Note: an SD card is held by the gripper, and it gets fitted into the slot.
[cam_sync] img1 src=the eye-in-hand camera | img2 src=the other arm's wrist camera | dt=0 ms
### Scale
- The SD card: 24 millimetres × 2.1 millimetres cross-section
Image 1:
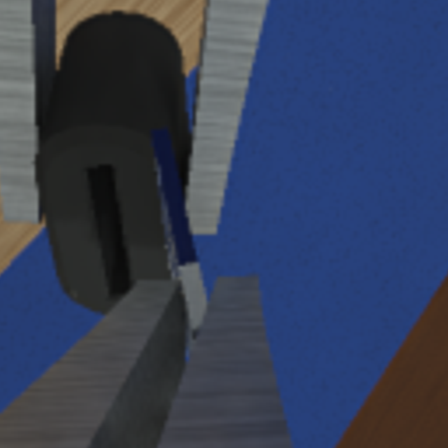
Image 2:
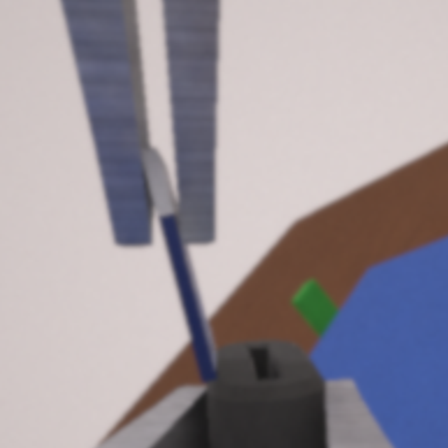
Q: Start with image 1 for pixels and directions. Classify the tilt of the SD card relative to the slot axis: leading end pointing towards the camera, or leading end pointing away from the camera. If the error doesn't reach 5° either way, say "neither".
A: neither

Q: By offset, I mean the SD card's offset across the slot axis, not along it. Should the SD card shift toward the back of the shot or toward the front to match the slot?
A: Toward the back

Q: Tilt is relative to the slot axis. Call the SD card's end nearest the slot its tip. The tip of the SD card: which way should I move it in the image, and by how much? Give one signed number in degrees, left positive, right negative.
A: -12°
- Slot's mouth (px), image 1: (110, 236)
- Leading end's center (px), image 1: (167, 195)
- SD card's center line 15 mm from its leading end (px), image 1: (185, 280)
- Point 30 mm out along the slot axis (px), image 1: (82, 420)
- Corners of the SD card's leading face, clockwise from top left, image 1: (150, 129), (167, 126), (183, 254), (168, 257)
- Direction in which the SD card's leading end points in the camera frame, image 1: [-0.28, -0.64, 0.71]
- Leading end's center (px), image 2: (209, 365)
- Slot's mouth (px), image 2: (263, 359)
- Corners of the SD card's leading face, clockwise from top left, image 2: (203, 353), (215, 350), (217, 379), (202, 383)
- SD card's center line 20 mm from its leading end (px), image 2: (175, 237)
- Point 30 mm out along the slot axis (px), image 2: (256, 181)
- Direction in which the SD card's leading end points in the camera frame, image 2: [0.22, 0.97, 0.12]
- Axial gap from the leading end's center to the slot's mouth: 0.0019 m
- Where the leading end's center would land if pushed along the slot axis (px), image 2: (210, 377)
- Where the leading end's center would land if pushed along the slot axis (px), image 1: (168, 186)

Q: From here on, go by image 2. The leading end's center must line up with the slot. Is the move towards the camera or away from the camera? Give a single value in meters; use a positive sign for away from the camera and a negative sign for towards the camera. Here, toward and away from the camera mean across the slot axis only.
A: +0.0094

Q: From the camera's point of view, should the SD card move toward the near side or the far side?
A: Toward the far side.
